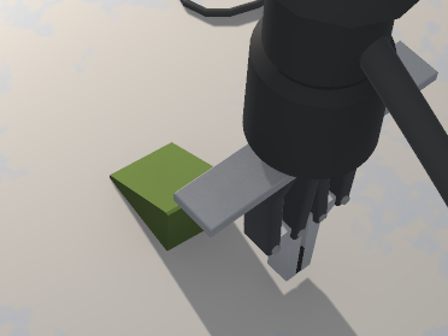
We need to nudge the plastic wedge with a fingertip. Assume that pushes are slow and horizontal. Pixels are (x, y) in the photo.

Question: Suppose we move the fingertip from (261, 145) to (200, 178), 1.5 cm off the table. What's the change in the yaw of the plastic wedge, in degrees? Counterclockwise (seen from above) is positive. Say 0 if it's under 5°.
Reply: 0

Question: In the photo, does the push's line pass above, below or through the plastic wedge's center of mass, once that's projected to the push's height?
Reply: Through it

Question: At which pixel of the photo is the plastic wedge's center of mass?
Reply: (177, 194)

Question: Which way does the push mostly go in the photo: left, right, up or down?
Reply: left
